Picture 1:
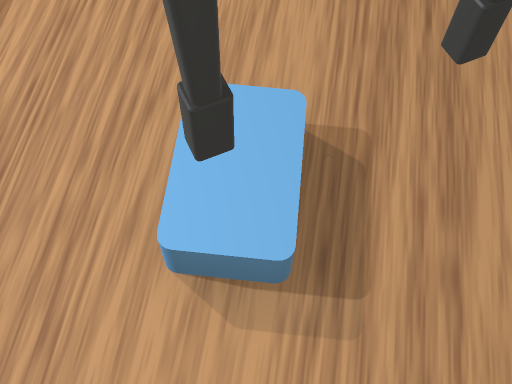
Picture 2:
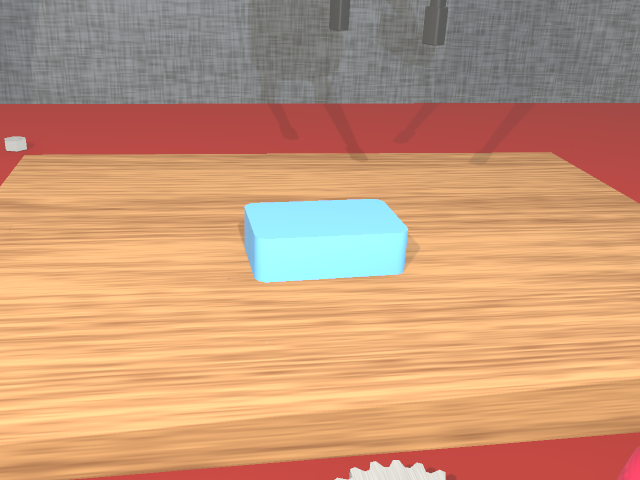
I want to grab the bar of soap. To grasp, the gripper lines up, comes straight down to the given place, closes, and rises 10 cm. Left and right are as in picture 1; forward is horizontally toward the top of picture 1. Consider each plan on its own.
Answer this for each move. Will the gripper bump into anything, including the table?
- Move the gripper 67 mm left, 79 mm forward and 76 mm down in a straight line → No
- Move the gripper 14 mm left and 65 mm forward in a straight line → No
